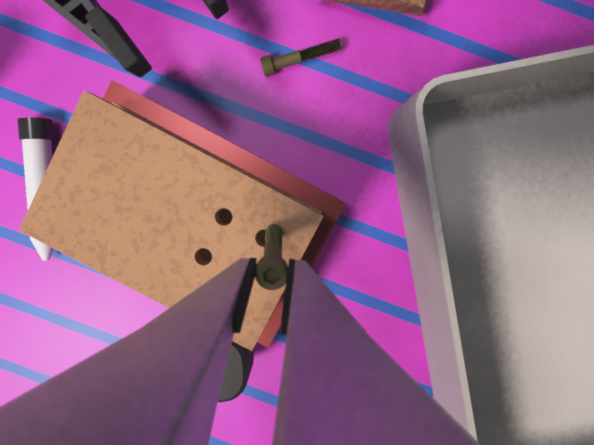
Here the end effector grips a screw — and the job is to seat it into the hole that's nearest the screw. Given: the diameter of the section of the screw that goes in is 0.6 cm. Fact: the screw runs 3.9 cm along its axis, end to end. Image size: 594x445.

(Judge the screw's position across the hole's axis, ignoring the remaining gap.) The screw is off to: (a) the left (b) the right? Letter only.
b

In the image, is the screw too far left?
No

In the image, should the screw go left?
Yes

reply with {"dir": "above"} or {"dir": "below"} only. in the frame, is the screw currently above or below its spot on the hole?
{"dir": "above"}

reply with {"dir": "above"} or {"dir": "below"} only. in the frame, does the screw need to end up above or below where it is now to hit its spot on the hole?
{"dir": "below"}

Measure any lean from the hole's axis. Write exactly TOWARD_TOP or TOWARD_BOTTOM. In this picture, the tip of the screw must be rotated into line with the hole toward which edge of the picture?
TOWARD_BOTTOM

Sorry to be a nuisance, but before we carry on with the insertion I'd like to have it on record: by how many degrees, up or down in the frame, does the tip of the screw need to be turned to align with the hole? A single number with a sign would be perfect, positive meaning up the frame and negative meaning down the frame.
-13°

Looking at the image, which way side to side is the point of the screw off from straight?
Left

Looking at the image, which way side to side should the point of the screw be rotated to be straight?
Right

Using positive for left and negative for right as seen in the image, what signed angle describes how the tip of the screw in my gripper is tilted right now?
3°
